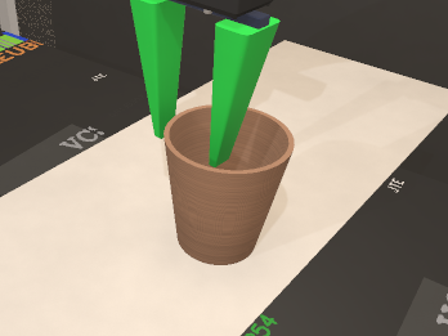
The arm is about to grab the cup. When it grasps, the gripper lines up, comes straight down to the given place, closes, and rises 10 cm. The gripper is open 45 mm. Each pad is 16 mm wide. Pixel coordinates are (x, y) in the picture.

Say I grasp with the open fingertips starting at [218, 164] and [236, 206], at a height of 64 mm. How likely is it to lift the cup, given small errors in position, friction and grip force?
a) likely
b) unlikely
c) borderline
c
